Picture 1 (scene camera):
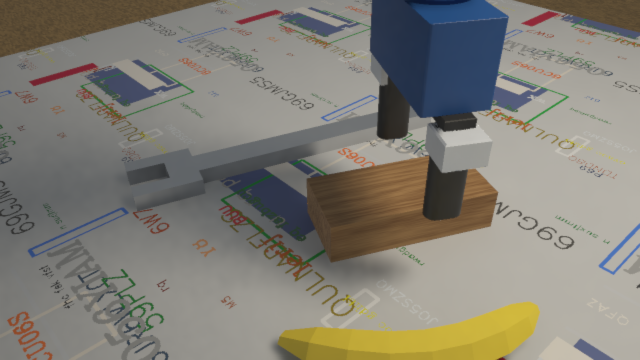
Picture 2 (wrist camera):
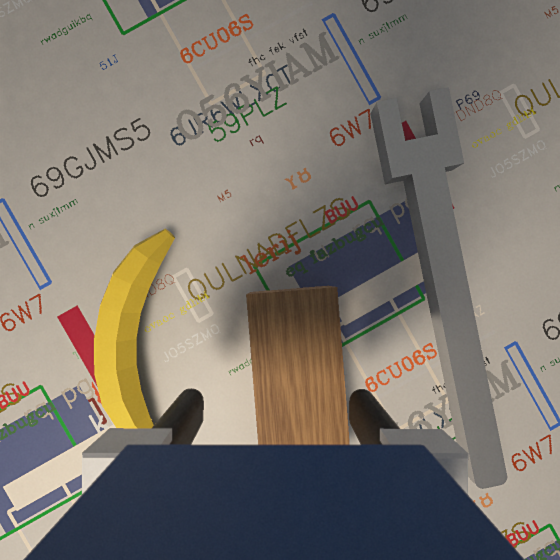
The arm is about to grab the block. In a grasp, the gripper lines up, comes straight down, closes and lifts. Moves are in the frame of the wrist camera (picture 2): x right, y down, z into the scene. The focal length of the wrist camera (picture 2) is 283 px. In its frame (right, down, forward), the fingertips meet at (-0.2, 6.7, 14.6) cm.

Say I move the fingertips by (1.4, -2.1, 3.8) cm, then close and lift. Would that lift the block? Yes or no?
Yes
